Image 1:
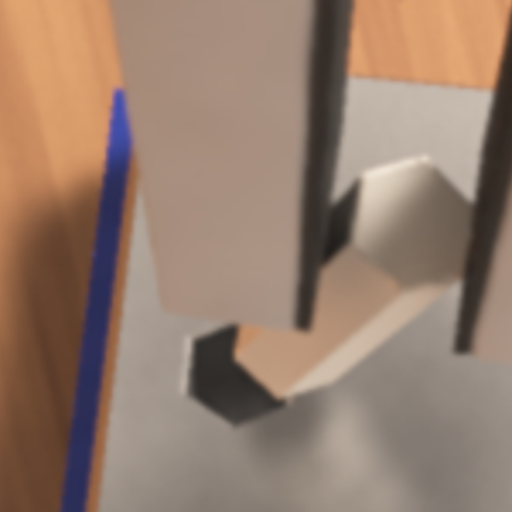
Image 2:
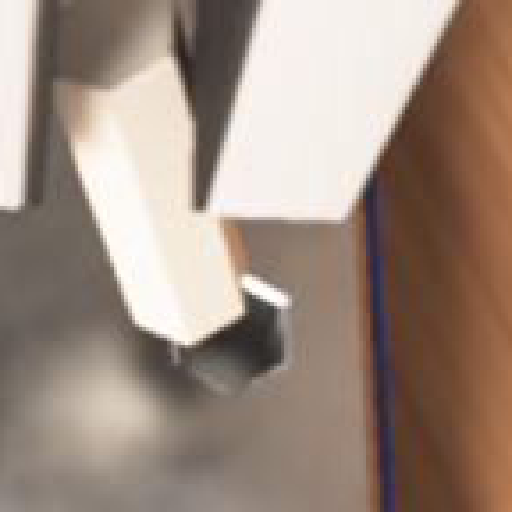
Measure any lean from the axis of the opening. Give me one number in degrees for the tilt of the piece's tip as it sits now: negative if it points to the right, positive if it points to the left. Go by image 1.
+14°
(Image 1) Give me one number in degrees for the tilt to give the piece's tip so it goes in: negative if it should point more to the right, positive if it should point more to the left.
-14°
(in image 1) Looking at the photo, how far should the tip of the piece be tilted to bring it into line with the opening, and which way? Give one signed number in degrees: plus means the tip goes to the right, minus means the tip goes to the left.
14°
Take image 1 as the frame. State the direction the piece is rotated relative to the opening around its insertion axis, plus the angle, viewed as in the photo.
clockwise, 3°
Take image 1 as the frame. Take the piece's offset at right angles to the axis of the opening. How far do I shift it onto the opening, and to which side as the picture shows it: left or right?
3.1 mm to the left
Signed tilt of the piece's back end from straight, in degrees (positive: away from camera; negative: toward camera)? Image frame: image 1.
-10°
